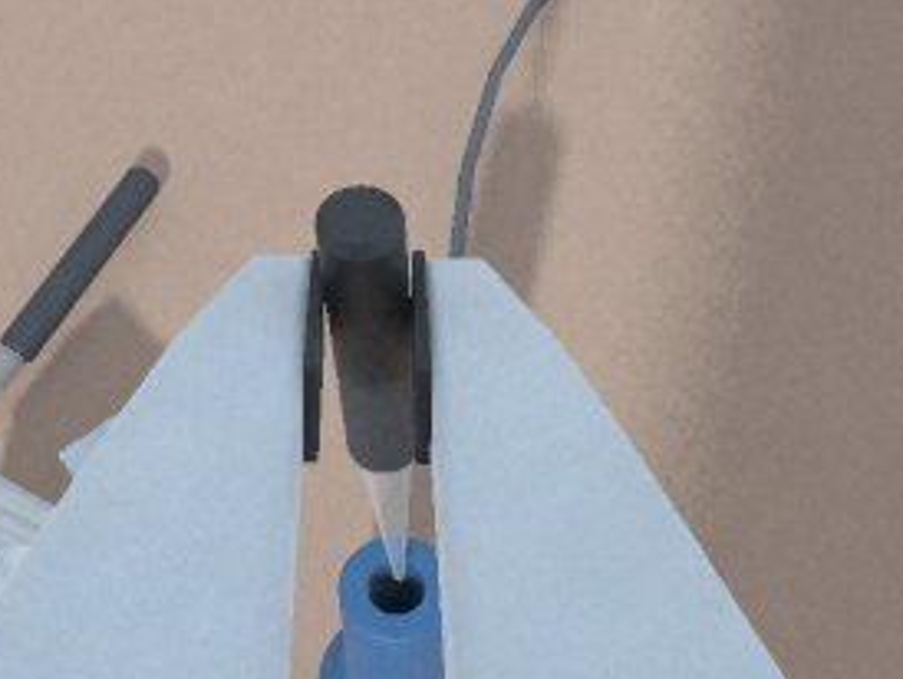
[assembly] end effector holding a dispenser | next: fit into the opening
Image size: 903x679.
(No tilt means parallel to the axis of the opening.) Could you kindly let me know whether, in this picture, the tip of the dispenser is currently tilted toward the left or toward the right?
The tip is tilted toward the right.
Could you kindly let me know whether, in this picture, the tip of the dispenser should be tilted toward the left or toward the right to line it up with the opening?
The tip should be tilted toward the left.
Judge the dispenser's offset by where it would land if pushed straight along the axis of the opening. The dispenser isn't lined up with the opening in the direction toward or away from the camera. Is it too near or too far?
Too far
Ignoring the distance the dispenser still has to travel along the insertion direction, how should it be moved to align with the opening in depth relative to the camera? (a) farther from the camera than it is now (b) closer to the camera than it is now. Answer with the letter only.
b
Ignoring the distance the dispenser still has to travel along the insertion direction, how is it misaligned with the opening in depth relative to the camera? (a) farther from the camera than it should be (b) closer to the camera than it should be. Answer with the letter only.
a
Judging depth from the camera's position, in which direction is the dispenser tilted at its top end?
Away from the camera's position
